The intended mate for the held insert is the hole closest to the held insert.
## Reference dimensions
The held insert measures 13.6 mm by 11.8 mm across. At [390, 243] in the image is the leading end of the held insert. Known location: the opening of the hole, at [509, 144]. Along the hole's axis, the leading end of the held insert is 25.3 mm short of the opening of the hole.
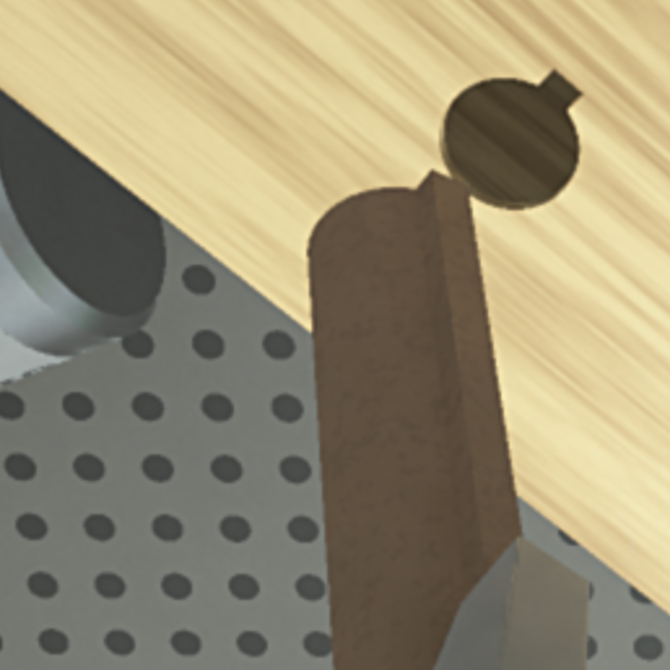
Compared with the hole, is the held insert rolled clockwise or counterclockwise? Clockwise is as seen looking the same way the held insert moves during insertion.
counterclockwise

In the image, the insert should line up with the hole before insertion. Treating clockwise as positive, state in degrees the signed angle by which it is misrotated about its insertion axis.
-4.7°

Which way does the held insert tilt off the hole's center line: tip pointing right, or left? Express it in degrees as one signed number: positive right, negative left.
-15.4

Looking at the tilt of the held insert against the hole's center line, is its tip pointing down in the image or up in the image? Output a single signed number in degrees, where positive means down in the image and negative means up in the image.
-19.1

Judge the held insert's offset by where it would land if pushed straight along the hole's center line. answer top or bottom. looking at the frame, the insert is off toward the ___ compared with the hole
top

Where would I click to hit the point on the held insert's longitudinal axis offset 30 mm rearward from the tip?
[424, 551]

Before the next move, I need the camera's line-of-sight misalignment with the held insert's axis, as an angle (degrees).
40.4°

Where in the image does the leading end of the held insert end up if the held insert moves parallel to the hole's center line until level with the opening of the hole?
[466, 130]

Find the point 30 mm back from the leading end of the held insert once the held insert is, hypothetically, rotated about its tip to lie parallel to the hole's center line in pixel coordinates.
[262, 432]
